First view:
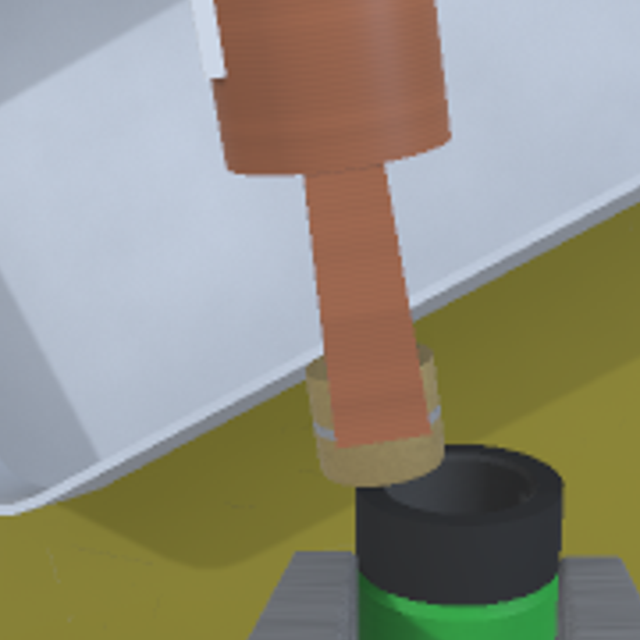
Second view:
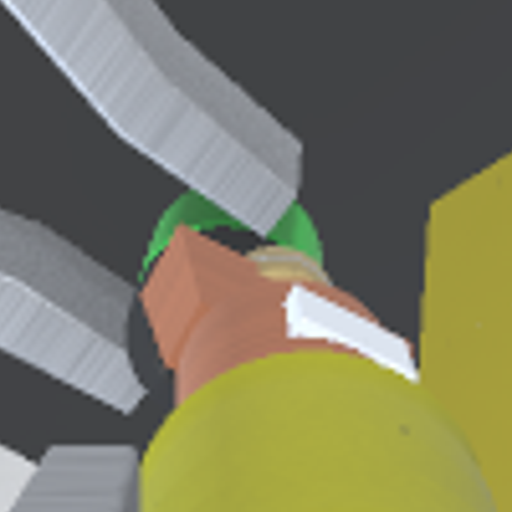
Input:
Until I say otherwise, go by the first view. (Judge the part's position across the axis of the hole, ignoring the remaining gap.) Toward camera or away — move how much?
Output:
2 mm toward the camera.

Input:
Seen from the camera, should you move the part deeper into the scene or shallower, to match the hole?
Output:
Shallower

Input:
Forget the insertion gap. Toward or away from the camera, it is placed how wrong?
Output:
Too far away from the camera

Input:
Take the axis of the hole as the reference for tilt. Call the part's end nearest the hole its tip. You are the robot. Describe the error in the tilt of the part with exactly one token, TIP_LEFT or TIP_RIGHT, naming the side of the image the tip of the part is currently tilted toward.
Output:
TIP_RIGHT

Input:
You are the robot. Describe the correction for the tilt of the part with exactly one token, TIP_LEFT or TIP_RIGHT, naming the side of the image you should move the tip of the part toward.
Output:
TIP_LEFT

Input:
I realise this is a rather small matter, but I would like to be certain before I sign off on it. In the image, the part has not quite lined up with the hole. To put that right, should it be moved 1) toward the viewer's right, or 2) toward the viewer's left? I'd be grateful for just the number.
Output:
1

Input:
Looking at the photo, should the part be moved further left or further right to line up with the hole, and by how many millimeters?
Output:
Further right, 7 mm
